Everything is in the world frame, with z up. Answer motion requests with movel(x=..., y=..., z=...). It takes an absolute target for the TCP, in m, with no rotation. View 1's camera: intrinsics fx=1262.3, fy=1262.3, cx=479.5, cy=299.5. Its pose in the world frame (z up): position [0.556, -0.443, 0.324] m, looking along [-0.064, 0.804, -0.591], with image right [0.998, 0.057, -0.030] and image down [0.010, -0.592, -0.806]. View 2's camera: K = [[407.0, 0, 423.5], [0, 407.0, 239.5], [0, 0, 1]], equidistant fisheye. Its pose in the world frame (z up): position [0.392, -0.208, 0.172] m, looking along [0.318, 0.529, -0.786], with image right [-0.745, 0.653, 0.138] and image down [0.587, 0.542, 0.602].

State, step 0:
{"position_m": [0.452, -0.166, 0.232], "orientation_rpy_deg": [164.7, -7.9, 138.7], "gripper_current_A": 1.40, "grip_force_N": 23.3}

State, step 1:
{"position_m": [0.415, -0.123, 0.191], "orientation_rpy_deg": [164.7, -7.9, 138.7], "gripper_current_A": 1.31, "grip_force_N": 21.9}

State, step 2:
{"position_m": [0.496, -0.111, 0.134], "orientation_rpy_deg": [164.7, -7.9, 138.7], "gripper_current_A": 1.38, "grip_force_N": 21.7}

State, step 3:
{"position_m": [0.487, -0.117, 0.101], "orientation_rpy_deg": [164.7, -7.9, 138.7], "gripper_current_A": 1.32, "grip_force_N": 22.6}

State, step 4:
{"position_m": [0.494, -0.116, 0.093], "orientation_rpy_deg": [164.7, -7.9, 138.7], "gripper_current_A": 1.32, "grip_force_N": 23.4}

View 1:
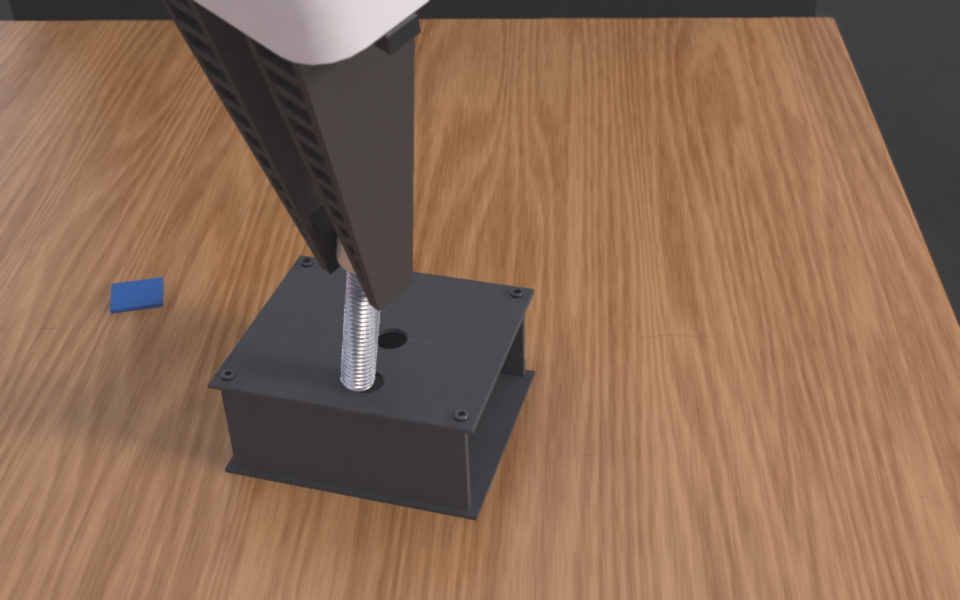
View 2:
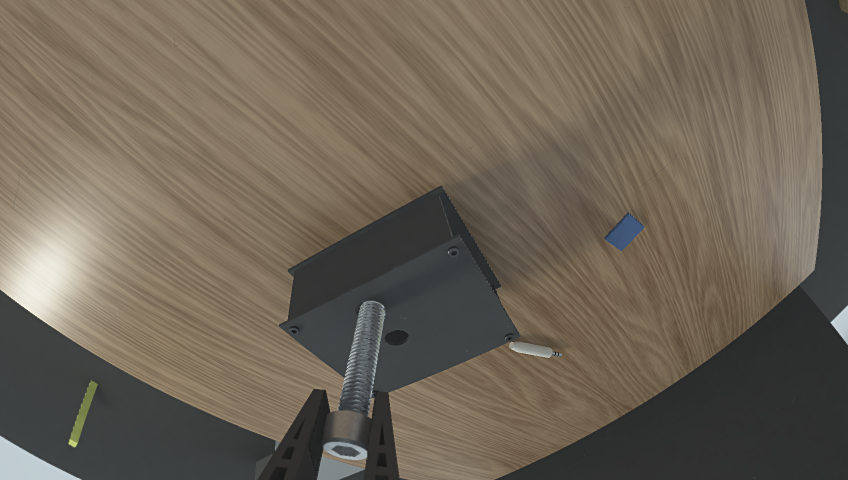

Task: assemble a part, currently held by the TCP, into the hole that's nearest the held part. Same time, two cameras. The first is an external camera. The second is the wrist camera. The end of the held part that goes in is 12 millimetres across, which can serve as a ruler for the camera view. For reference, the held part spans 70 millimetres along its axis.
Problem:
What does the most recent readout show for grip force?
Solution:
23.4 N
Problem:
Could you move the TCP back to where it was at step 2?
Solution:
movel(x=0.496, y=-0.111, z=0.134)
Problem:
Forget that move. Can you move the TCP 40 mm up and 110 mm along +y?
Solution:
movel(x=0.494, y=-0.006, z=0.133)
